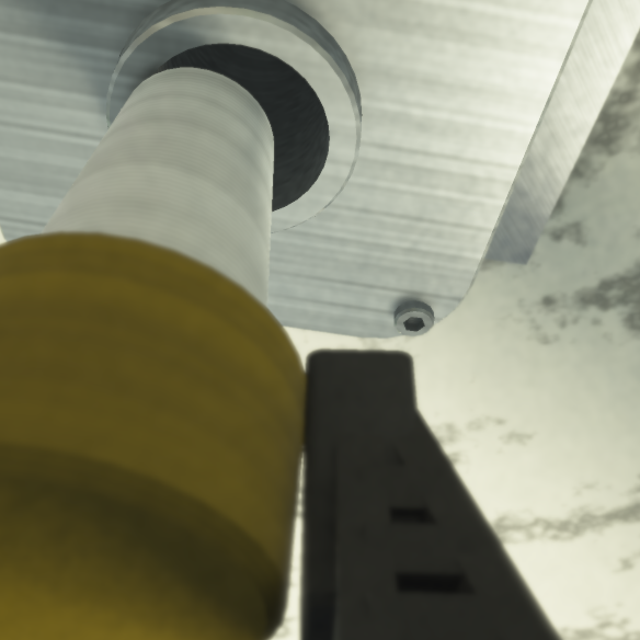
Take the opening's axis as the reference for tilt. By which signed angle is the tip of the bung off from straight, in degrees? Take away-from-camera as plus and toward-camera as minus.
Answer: +2°
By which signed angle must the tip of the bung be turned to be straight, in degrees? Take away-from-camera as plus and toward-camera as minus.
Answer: -2°
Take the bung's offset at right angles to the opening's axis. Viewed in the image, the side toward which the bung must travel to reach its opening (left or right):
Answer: Right
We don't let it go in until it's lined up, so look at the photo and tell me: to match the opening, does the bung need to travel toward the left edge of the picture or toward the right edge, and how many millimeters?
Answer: Toward the right edge, 3.0 mm
